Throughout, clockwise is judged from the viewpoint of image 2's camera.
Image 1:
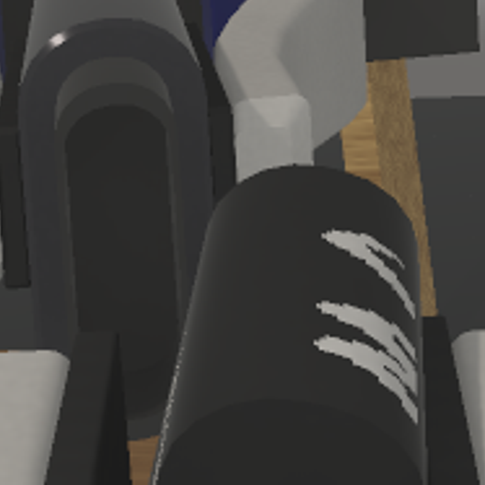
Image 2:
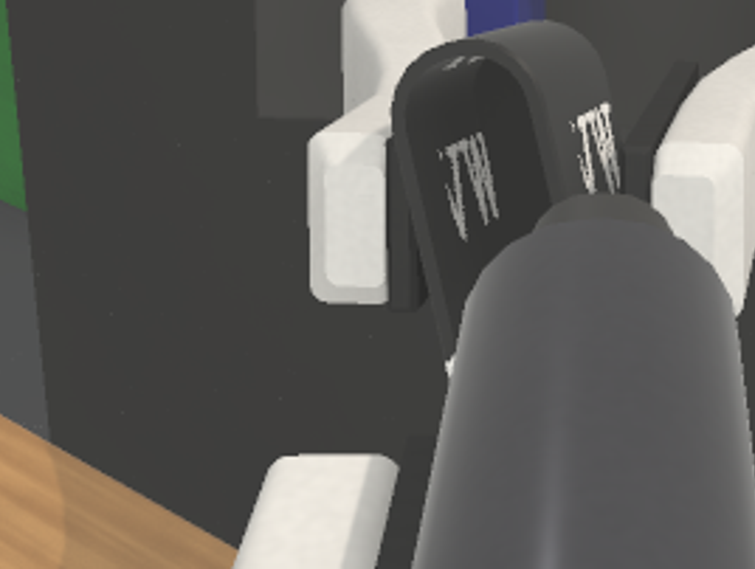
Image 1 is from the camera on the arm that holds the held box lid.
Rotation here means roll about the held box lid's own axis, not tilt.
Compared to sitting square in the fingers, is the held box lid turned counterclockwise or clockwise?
counterclockwise

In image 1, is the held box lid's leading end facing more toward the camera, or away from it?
away

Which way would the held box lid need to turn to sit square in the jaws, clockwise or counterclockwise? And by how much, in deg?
clockwise, 14°
